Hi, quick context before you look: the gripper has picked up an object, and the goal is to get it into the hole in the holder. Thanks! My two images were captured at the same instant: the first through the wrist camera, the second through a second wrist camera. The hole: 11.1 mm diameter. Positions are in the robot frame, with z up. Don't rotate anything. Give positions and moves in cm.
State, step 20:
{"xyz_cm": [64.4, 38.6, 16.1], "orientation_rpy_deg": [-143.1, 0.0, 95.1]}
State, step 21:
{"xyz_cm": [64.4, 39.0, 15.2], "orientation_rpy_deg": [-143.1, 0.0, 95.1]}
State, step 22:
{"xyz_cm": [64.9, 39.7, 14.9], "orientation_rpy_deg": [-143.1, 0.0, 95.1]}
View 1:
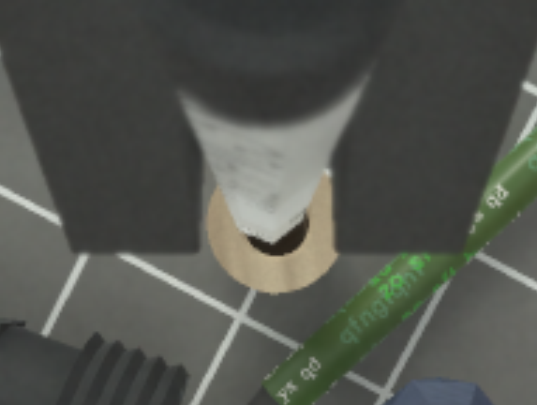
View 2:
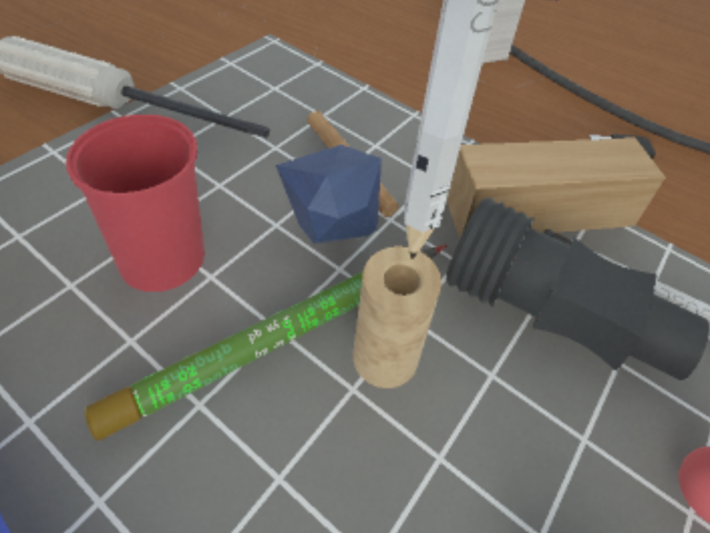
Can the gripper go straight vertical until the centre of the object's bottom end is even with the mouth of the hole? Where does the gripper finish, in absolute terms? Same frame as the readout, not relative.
[64.9, 39.7, 13.8]
